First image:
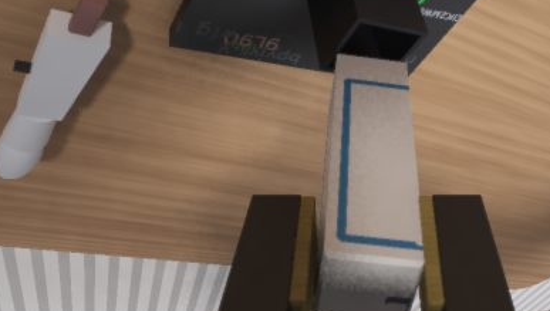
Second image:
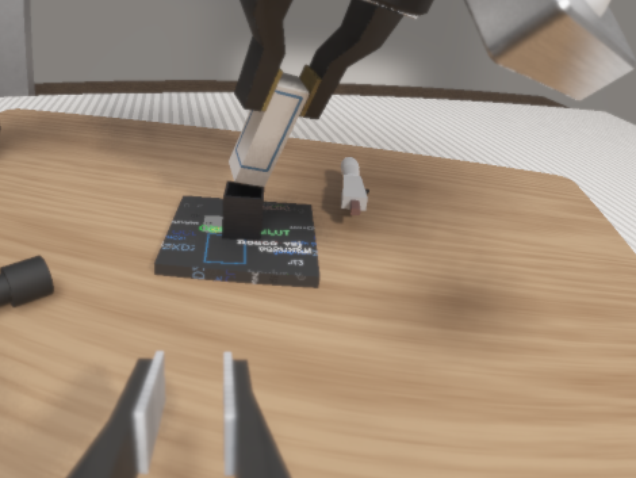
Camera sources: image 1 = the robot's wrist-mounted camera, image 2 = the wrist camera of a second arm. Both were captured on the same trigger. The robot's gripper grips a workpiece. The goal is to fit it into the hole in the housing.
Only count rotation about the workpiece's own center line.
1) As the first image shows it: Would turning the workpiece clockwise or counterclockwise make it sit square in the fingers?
counterclockwise
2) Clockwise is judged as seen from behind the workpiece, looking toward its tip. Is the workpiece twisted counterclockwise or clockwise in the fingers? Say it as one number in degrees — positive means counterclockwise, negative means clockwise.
-9
